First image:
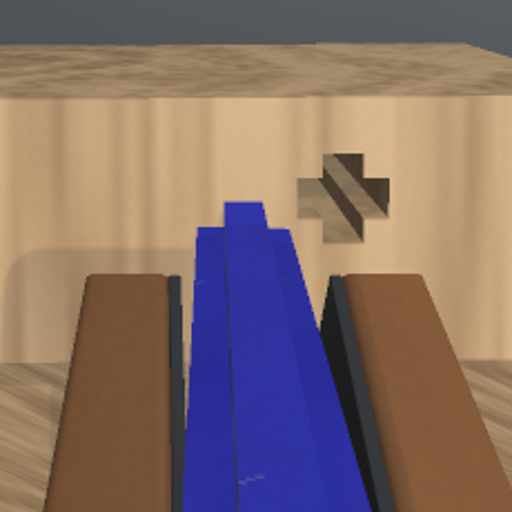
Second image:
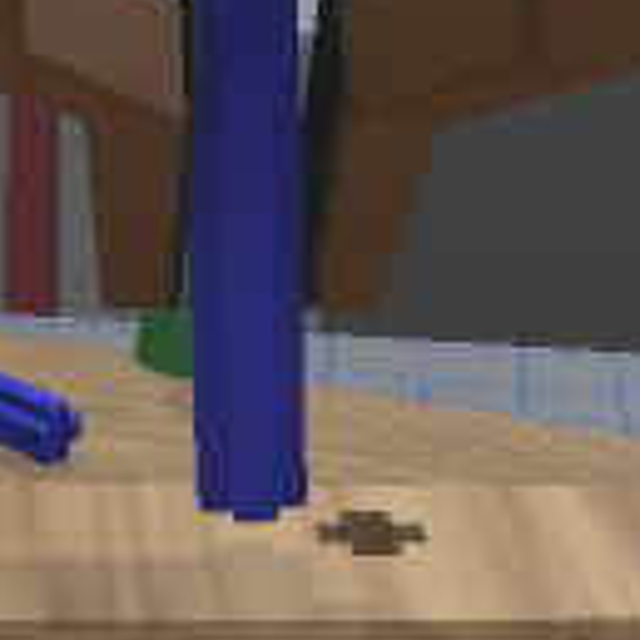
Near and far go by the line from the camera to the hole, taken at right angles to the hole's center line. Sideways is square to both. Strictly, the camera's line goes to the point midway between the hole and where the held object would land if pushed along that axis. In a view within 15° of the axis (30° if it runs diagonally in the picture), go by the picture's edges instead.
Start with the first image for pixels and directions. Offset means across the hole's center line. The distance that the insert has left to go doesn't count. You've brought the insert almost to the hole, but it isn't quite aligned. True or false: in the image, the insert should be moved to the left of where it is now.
False
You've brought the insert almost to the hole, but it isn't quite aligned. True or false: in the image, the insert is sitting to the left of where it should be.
True
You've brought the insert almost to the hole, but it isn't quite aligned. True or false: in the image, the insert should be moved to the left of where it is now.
False
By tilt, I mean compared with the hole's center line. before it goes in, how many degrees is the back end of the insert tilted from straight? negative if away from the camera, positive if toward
+2°
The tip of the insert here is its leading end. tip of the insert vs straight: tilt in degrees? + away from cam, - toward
+2°
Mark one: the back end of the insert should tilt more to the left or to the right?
right
